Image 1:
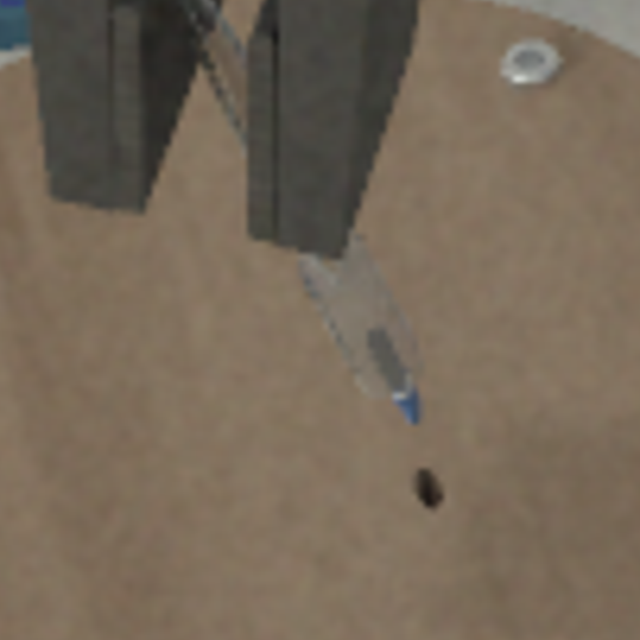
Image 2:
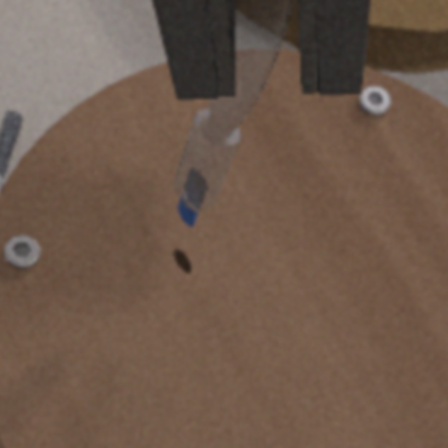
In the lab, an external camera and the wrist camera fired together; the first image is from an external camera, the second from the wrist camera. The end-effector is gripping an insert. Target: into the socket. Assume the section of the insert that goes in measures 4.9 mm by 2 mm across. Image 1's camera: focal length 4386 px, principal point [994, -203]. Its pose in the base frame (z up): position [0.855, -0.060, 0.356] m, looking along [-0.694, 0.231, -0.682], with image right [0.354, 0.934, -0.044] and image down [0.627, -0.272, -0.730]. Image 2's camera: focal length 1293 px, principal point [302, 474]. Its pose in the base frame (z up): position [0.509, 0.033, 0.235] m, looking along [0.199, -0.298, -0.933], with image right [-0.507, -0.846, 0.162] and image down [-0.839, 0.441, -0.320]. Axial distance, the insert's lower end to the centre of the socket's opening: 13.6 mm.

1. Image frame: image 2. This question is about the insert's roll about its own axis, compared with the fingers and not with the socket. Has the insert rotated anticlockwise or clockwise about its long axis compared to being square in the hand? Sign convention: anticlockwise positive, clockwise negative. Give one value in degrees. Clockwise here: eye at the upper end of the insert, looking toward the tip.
29

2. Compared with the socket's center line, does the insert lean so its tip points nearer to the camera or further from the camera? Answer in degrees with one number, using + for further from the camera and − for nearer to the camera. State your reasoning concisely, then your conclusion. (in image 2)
Tip at [185, 215]
30 mm back along its center line: [230, 91]
If it were straight, that would be at [201, 108]
The difference has a component of 24.0 px further from the camera
At about 5.93 px/mm, that's 24.0 / 5.93 = 4.0 mm
Its upper end leans asin(4.0 / 30) = 8° that way, so its tip points nearer to the camera
Final answer: -8

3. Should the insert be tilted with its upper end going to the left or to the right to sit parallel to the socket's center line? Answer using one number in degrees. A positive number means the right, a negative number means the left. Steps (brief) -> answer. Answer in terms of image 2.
Tip at [185, 215]
30 mm back along its center line: [230, 91]
If it were straight, that would be at [201, 108]
The difference has a component of 26.1 px to the right
At about 7.05 px/mm, that's 26.1 / 7.05 = 3.7 mm
Its upper end leans asin(3.7 / 30) = 7° that way, so its tip points to the left
Final answer: -7

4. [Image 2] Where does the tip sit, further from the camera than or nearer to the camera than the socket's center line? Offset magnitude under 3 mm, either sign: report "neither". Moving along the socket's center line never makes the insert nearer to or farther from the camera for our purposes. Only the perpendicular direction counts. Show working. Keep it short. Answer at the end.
Image 2: tip at [185, 215], socket at [182, 260]
Image 1: tip at [411, 404], socket at [428, 488]
Let g be the gap along the axis, d the offset away from image 2's camera, and s the offset to the right in image 2
s ≈ -0.7 mm
In image 2 it looks 7.3 mm out along the axis: 0.47 g + 0.88 d = 7.3
In image 1 it looks 7.7 mm out along the axis: 0.63 g - 0.66 d + 0.4 s = 7.7
Solving: g = 13.7 mm, d = 1.0 mm
Final answer: neither
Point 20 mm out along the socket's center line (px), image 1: [398, 349]
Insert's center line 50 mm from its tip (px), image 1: [229, 70]
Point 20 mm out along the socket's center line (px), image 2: [192, 201]
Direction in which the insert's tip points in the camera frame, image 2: [-0.29, 0.42, 0.86]
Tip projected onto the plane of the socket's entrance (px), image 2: [179, 255]
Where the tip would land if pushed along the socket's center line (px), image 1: [431, 498]
